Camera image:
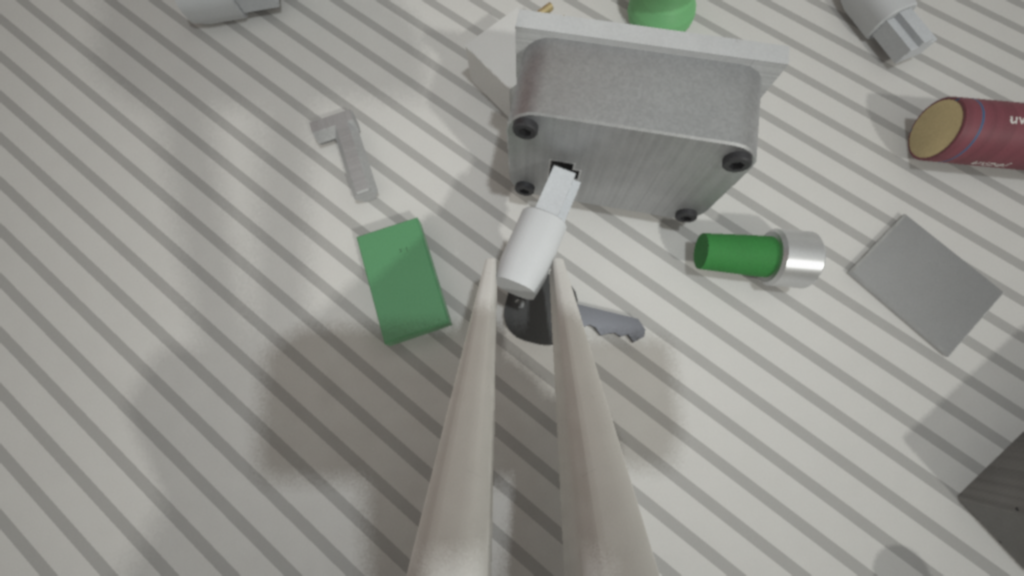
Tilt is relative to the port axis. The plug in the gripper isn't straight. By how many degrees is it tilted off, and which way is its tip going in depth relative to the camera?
3°, tip away from the camera
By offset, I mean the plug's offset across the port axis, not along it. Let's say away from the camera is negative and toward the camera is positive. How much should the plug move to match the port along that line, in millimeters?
-3 mm
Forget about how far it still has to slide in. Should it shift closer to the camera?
No
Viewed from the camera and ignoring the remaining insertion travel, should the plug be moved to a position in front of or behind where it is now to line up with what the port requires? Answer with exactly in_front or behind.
behind
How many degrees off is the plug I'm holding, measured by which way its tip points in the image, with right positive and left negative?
12°
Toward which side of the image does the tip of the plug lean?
Right
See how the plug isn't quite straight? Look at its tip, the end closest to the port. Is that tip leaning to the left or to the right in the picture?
Right
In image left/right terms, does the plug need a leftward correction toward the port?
Yes
